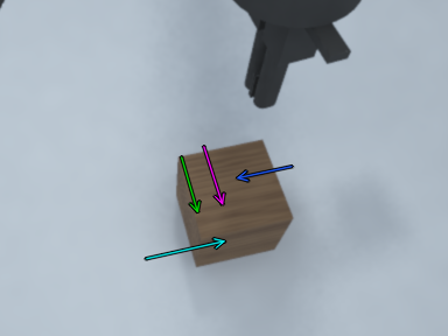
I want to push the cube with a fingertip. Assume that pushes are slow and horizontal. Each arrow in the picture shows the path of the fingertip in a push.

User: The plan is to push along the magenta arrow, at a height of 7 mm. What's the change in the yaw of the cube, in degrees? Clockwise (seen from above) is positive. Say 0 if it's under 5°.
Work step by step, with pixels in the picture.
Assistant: The push goes from [203, 146] to [222, 203].
In the picture, it goes mostly down.
The center of mass is at [228, 205]. Projected to the push's height, it's at [224, 217].
The push's line passes through the center of mass.
Pushing down, through the center of mass, slides it with almost no turn.
Answer: 0
